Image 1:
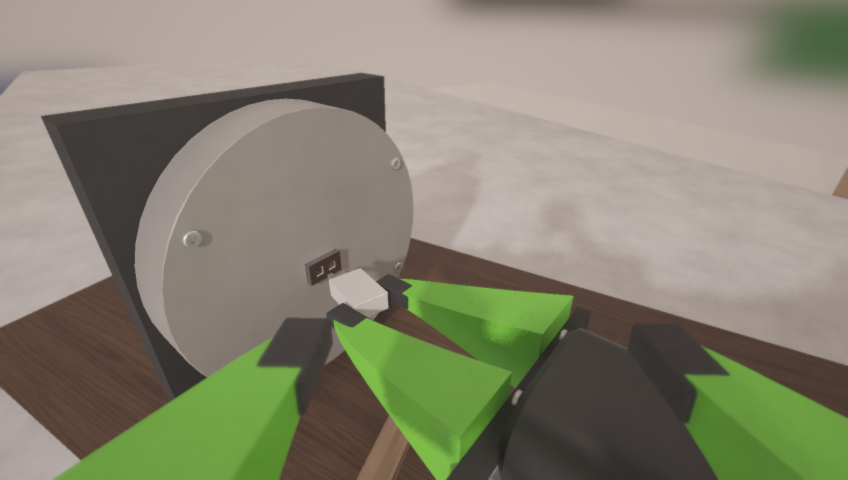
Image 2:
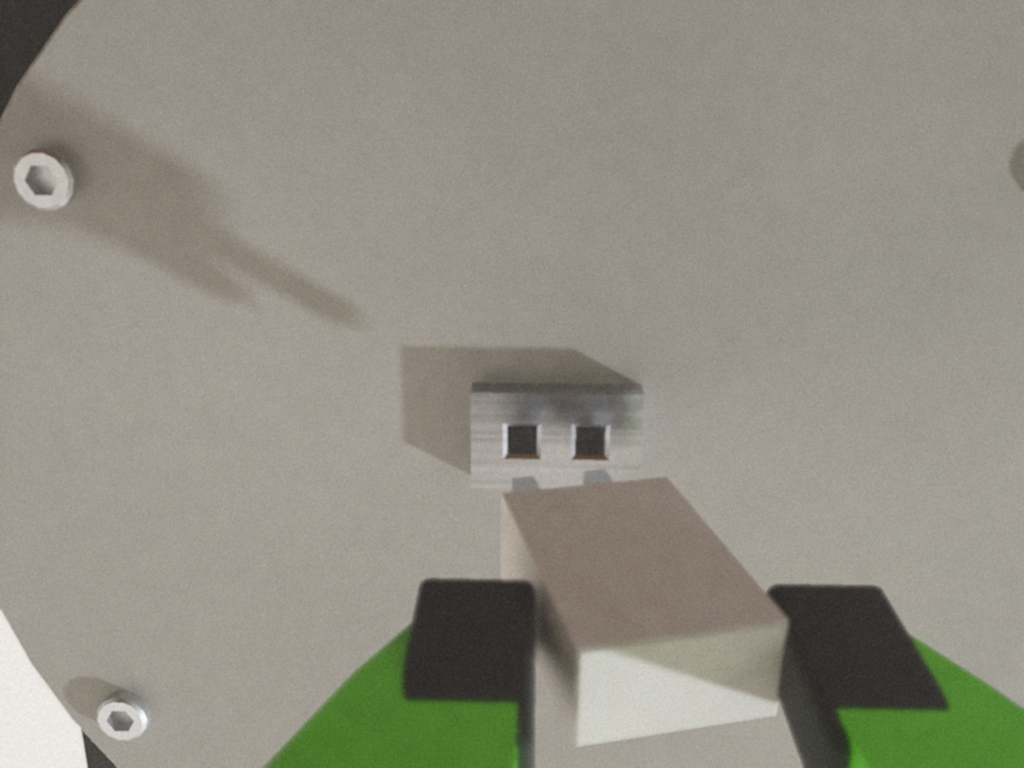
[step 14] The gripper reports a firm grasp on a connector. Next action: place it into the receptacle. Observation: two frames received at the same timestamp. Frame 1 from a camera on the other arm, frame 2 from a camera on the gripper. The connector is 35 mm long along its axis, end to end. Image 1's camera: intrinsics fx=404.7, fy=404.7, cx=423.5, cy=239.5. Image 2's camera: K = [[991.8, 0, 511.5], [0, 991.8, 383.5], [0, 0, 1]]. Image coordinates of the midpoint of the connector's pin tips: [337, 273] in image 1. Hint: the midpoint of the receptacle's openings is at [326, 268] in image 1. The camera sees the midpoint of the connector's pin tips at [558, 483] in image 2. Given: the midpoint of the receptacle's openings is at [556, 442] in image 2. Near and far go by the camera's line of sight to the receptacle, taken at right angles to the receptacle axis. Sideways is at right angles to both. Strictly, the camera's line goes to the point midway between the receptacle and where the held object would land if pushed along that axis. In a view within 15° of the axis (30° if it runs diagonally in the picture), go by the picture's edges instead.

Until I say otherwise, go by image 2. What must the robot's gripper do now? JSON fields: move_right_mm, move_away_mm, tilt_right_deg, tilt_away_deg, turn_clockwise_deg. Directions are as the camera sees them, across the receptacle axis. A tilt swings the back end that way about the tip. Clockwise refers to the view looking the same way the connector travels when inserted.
{"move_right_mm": 0.0, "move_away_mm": -1.1, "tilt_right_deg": -14, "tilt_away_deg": -3, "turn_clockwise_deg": 0}
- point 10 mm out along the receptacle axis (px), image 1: [338, 275]
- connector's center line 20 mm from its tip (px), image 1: [356, 291]
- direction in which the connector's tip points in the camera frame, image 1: [-0.59, -0.38, 0.71]
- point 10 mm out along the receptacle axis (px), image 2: [558, 477]
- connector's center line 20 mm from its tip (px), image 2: [618, 581]
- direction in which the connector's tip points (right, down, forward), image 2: [-0.23, -0.35, 0.91]
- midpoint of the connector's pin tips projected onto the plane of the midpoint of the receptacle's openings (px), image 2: [556, 450]
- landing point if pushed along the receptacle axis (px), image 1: [325, 266]
